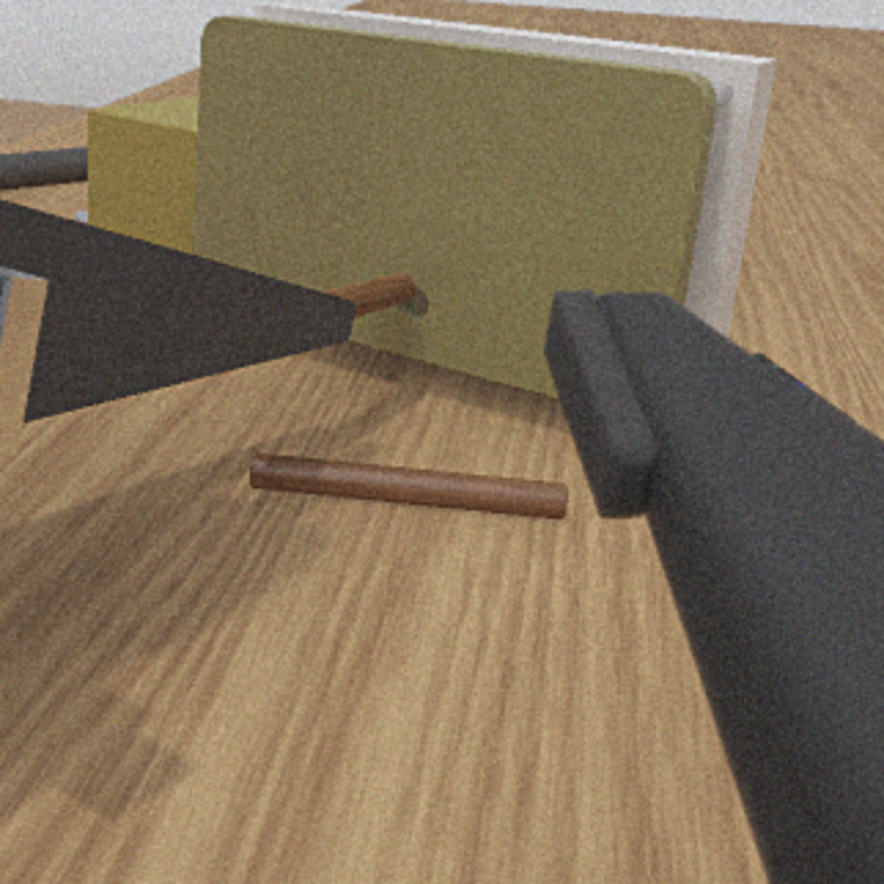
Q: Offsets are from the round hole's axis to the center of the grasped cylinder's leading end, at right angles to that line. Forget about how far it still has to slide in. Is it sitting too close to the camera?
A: Yes
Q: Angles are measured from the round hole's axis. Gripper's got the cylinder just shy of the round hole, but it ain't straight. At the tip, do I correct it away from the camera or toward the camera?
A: Toward
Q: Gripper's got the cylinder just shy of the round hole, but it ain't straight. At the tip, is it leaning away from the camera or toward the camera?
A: Away
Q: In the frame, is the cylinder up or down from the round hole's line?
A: It's up from the line in the frame.
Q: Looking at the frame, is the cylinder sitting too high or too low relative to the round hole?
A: Too high
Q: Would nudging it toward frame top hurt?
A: Yes
